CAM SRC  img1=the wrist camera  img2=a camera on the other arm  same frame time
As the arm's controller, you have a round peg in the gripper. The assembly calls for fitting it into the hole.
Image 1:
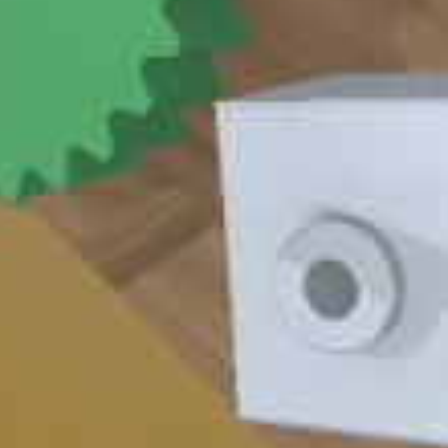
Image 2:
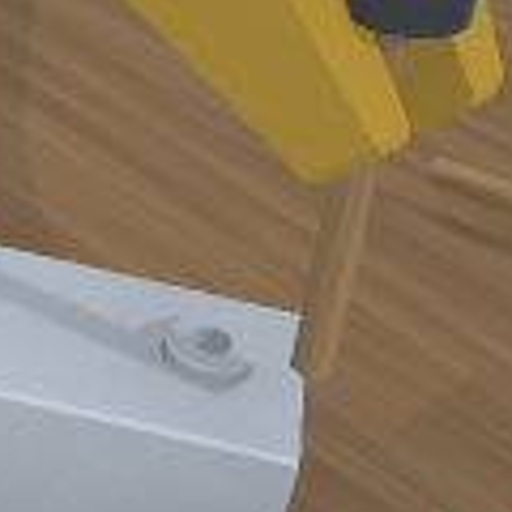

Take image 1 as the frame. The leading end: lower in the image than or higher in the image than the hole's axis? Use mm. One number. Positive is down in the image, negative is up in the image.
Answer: -9.5
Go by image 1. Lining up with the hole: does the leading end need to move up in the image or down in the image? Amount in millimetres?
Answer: down, 9.5 mm
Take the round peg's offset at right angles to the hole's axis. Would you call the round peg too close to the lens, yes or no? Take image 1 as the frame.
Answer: No
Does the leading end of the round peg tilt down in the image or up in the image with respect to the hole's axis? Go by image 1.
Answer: up
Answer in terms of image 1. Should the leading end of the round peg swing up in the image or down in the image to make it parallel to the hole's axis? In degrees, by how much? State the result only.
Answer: down, 7°
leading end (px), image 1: (183, 215)
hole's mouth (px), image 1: (330, 289)
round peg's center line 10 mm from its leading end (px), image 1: (115, 256)
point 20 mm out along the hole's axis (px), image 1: (192, 358)
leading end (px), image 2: (310, 367)
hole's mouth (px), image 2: (211, 339)
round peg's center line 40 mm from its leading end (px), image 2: (390, 22)
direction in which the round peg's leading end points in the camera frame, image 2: [-0.13, 0.91, 0.40]
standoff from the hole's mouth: 4.0 mm
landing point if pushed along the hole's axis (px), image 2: (302, 396)
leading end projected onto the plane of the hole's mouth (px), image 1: (210, 205)
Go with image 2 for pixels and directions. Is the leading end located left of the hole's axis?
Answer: no
